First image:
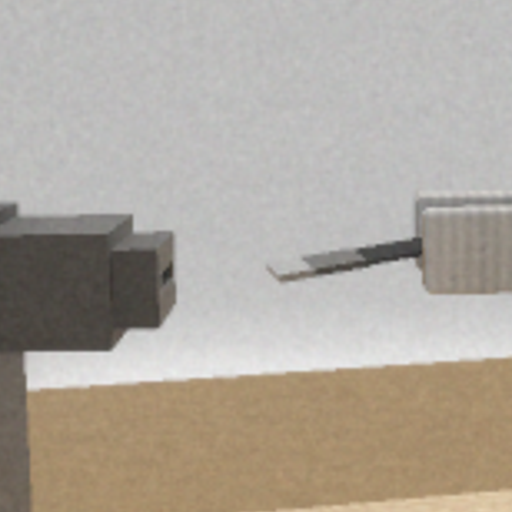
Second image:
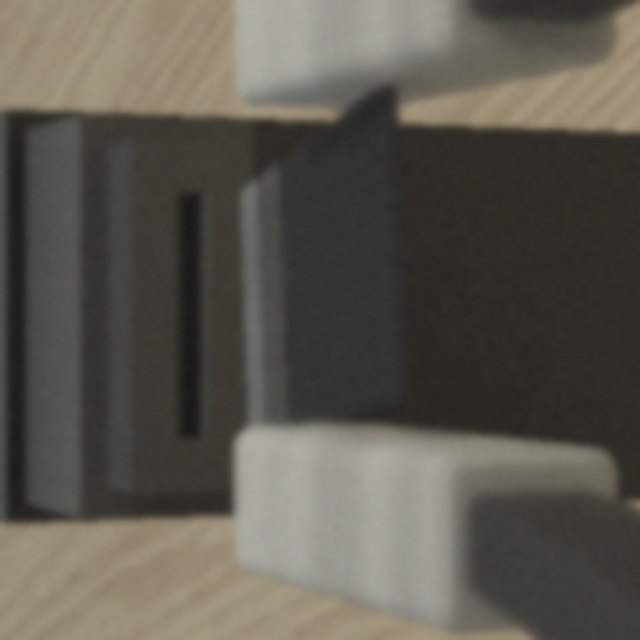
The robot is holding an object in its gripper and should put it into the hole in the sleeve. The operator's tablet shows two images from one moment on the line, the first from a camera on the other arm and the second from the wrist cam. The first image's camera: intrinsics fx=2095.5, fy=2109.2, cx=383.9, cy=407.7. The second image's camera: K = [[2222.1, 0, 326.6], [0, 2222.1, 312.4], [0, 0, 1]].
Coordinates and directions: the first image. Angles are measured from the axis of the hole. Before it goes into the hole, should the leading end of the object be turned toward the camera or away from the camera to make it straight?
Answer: away
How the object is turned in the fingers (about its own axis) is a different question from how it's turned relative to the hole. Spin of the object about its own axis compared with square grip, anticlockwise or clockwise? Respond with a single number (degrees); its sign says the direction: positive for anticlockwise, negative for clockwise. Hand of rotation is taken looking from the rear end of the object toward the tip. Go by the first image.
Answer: +1
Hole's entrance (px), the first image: (166, 277)
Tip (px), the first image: (272, 272)
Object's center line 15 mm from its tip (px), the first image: (401, 249)
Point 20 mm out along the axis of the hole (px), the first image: (342, 274)
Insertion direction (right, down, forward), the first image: [-1.00, 0.02, -0.02]
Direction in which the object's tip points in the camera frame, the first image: [-0.98, 0.18, -0.11]
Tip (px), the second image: (252, 317)
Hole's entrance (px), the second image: (192, 317)
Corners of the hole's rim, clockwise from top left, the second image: (180, 193), (203, 194), (203, 439), (180, 440)
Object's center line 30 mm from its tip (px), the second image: (385, 244)
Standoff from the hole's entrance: 12.1 mm
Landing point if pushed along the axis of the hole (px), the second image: (187, 317)
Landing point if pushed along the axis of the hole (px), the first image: (166, 274)
